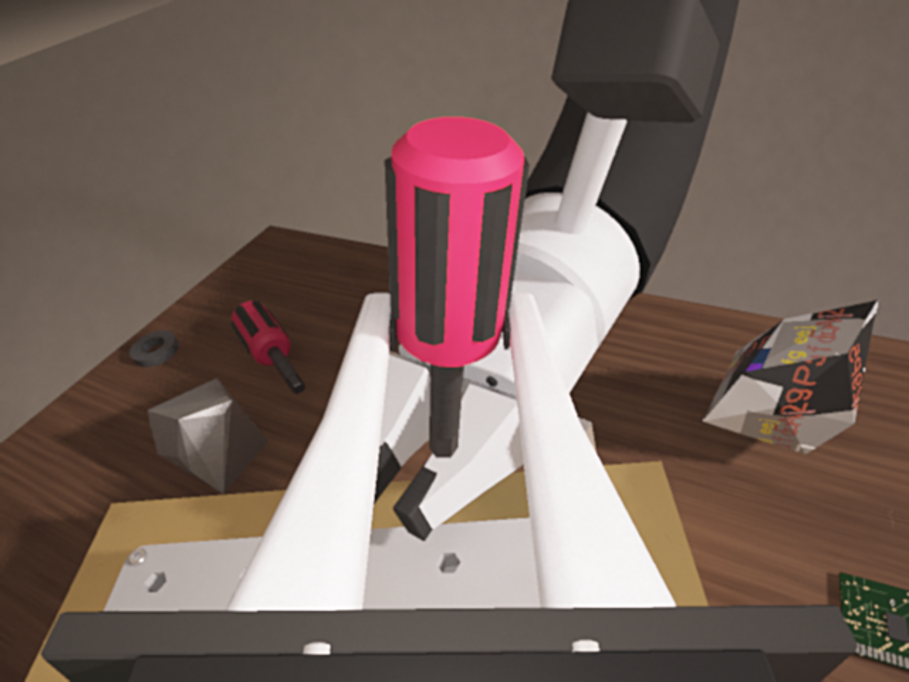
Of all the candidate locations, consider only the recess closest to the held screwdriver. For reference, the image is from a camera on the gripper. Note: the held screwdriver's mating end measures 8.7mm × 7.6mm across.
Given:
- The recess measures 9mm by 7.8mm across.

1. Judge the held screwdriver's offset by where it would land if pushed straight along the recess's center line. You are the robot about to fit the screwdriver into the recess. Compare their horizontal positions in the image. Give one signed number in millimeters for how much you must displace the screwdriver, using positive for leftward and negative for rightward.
+7.1 mm
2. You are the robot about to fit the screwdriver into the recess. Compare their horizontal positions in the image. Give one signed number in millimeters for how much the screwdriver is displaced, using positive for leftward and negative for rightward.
-7.1 mm
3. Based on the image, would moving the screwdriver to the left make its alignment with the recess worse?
No
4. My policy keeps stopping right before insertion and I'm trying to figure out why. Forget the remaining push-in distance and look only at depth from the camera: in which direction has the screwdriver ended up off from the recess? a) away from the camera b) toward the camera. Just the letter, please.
a
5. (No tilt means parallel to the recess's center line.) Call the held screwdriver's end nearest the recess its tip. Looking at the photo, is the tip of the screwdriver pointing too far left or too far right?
It's pointing too far left.
